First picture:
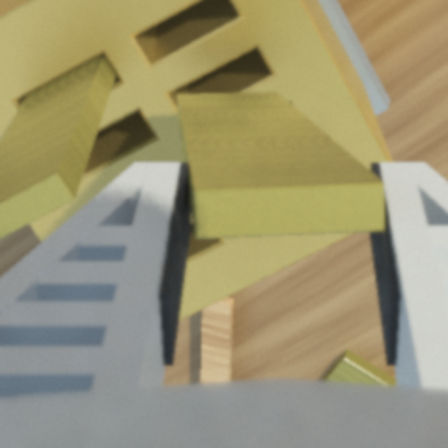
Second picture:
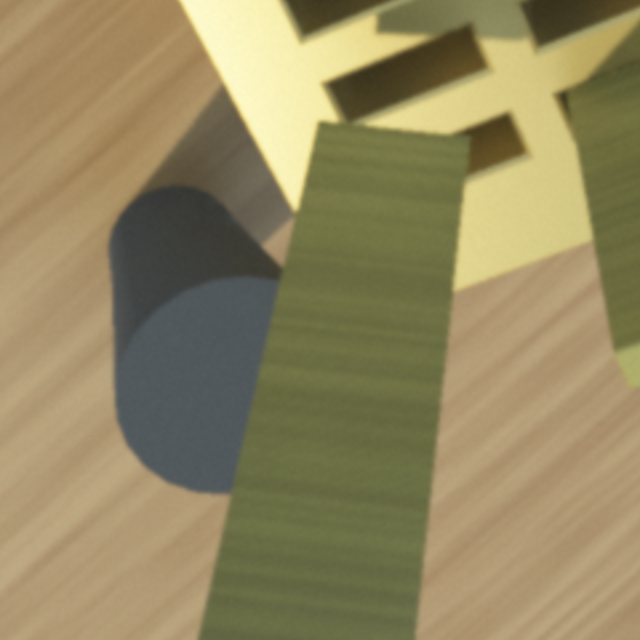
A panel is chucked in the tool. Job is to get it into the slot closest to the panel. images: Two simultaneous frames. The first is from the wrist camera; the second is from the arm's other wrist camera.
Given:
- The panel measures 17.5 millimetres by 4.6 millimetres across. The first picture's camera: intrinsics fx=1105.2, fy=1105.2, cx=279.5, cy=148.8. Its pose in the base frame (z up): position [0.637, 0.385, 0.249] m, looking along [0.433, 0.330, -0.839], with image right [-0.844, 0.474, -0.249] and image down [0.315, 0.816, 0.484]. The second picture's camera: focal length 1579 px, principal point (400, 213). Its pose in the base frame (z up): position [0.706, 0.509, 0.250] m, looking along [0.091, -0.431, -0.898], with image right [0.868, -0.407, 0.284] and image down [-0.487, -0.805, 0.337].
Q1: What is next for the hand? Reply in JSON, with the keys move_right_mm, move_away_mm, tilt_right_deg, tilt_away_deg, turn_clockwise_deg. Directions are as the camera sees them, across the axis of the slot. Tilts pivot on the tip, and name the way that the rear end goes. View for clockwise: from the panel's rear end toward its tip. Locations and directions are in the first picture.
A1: {"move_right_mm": -1.3, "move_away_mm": 1.3, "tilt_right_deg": -3, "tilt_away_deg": 13, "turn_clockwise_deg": -28}
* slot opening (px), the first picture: (220, 85)
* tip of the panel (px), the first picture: (227, 105)
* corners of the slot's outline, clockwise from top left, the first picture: (168, 95), (257, 47), (273, 75), (184, 122)
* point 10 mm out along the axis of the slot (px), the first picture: (220, 101)
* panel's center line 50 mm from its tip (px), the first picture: (250, 144)
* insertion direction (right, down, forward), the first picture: [-0.04, -0.35, 0.93]
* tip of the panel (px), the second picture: (392, 142)
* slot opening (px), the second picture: (407, 77)
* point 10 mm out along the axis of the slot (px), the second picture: (406, 111)
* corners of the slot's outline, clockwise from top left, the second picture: (325, 84), (469, 26), (488, 70), (347, 126)
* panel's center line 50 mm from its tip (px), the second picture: (335, 482)
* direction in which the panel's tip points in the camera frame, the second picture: [0.10, -0.65, 0.75]
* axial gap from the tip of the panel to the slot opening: 16 mm
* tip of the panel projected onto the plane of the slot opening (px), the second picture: (395, 85)
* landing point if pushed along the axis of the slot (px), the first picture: (227, 79)
